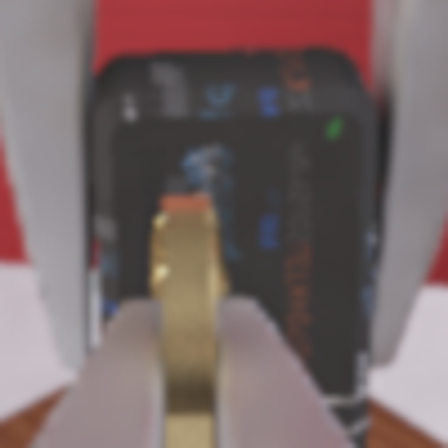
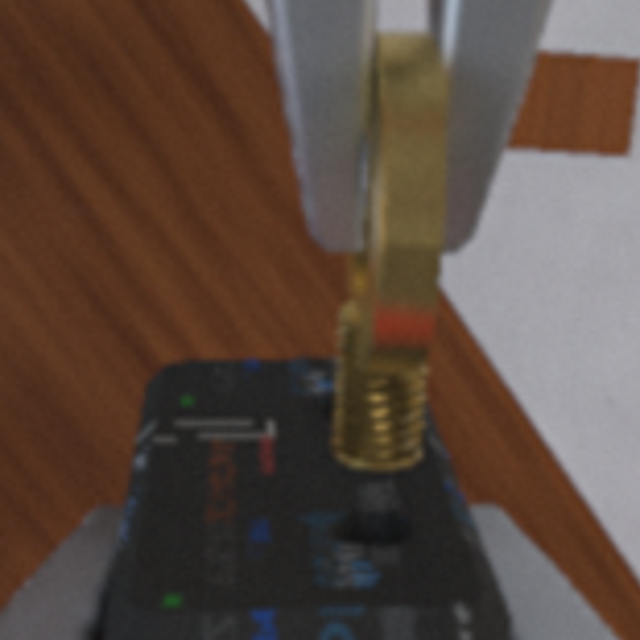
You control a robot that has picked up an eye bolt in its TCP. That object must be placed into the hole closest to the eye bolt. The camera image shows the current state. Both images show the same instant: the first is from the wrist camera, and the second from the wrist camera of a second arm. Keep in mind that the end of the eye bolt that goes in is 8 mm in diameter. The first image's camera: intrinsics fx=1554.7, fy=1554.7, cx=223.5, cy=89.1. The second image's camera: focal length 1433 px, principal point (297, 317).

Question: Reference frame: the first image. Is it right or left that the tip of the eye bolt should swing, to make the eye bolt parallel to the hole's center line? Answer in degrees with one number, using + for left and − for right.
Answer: +2.3

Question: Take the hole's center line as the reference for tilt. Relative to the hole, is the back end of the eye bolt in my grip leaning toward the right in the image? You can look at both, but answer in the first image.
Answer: No

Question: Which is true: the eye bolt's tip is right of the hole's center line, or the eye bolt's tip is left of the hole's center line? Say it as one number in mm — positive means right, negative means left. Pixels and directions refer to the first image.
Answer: 0

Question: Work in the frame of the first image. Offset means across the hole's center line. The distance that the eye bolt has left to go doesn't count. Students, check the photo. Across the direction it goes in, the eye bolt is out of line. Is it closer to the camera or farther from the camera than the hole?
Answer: Closer
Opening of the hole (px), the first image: (183, 234)
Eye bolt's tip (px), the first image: (187, 235)
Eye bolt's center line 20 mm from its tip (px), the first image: (189, 324)
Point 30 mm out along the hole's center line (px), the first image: (197, 369)
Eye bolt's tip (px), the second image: (376, 453)
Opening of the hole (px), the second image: (371, 528)
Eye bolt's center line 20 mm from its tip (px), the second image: (389, 233)
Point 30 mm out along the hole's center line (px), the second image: (374, 212)
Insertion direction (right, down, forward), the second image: [0.00, 0.96, 0.28]
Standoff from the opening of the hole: 9 mm
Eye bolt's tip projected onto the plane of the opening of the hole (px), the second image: (375, 550)
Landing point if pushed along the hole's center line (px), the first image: (183, 199)

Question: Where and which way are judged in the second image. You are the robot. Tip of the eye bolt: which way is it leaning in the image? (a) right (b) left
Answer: b

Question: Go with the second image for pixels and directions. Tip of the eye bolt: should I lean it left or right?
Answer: Right.

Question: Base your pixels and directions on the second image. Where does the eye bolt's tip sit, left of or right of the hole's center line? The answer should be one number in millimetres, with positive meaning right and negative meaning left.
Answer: 0
